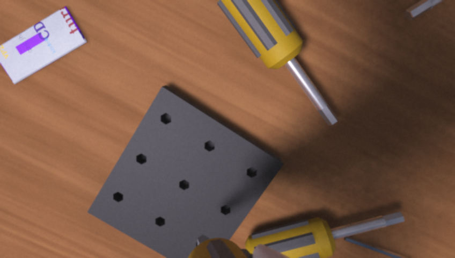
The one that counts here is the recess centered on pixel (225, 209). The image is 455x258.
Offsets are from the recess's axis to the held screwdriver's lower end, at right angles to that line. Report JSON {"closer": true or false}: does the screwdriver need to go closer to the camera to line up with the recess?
{"closer": true}
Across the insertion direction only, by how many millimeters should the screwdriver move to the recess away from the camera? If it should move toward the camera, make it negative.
-2.4 mm
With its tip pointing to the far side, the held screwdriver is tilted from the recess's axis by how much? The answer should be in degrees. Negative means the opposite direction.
20
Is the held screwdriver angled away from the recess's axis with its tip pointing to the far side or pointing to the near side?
Far side
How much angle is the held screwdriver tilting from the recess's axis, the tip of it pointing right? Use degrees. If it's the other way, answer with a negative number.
-9
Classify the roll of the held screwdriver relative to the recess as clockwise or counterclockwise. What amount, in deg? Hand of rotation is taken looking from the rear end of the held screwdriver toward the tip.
2° counterclockwise
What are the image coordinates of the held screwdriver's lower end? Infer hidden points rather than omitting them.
(202, 240)
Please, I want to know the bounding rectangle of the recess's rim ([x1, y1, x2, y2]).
[220, 204, 230, 214]
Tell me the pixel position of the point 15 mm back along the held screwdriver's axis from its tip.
(206, 249)
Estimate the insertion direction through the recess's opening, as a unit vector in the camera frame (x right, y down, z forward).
[0.02, -0.20, 0.98]
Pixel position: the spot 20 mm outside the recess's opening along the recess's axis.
(224, 229)
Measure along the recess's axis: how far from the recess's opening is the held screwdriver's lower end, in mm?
28.1 mm
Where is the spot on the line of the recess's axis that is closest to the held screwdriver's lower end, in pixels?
(224, 238)
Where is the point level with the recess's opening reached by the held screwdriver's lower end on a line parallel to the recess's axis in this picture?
(207, 212)
